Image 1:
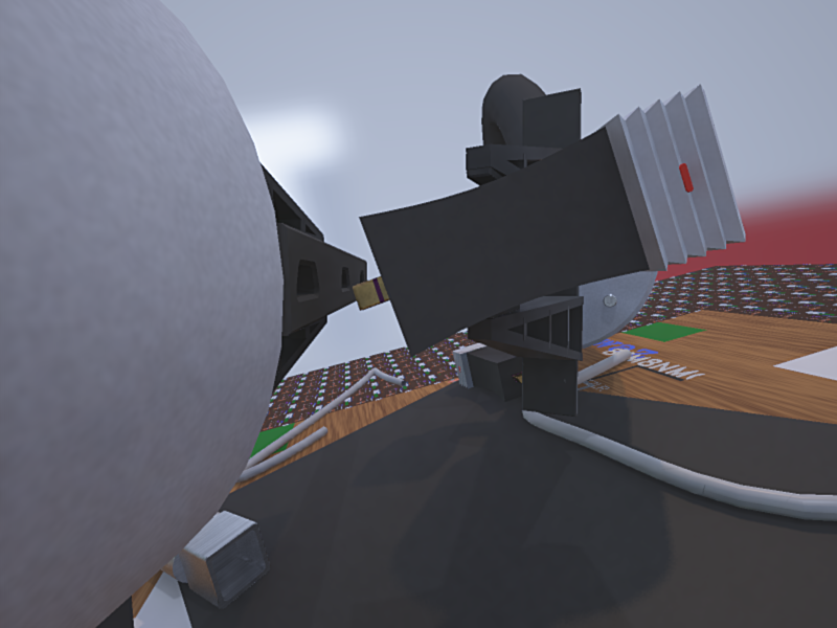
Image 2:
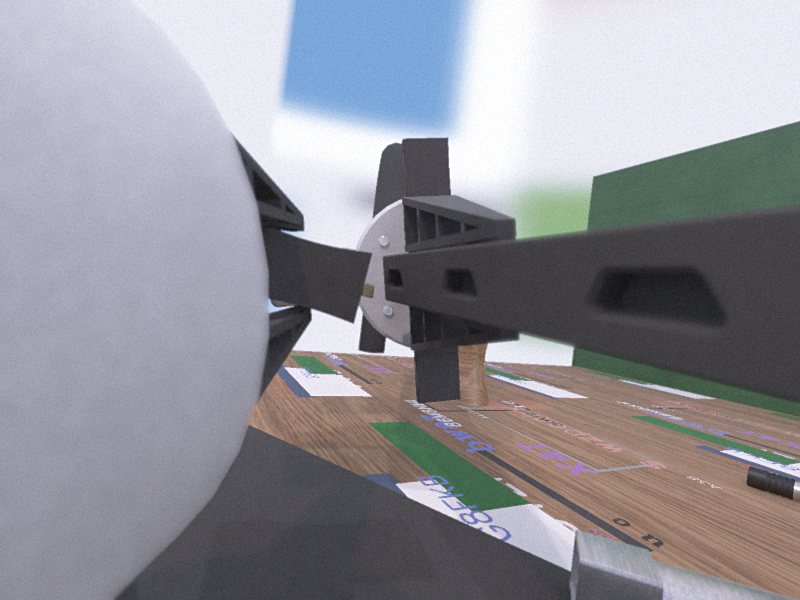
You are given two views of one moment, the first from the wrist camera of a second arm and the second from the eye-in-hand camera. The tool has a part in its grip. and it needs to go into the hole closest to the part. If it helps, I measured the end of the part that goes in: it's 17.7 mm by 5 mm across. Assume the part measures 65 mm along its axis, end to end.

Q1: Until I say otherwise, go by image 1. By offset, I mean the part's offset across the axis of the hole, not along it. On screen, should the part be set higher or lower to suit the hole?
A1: higher
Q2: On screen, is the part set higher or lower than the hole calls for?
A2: lower
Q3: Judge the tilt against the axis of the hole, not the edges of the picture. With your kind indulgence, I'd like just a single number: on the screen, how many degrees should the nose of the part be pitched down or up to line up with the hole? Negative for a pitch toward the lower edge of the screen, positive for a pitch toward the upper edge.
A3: +19°
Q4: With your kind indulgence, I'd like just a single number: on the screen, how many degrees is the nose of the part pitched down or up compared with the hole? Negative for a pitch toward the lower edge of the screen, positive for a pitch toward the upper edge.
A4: -19°
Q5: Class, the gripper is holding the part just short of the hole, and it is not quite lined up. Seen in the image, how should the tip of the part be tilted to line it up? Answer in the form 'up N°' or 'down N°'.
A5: up 19°
